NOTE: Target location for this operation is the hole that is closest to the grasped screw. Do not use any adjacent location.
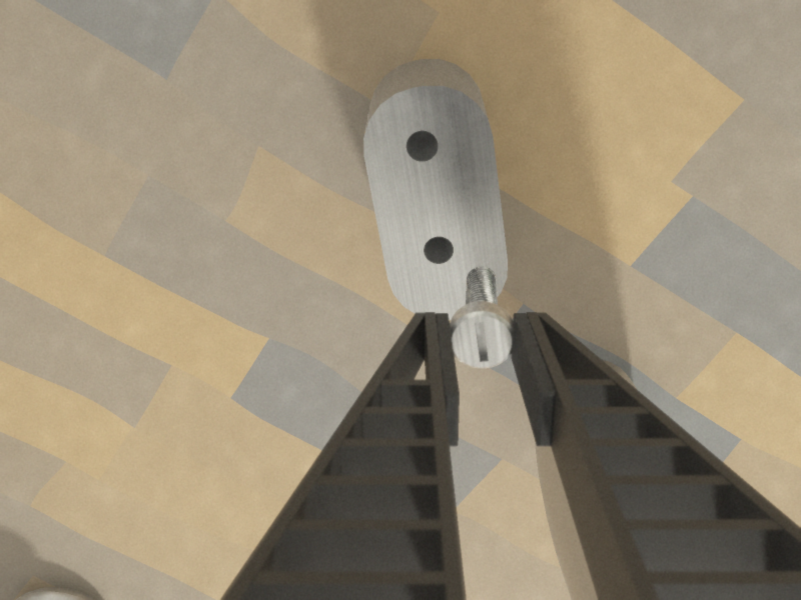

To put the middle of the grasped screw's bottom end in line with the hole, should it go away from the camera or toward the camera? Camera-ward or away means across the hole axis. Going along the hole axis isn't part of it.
Away

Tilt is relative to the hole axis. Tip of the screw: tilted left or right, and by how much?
Right by 4°
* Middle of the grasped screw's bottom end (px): (481, 279)
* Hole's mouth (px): (438, 250)
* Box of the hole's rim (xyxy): [423, 236, 453, 263]
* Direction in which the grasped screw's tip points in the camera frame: [0.08, -0.46, 0.88]
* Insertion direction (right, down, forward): [0.02, -0.46, 0.89]
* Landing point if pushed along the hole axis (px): (474, 239)
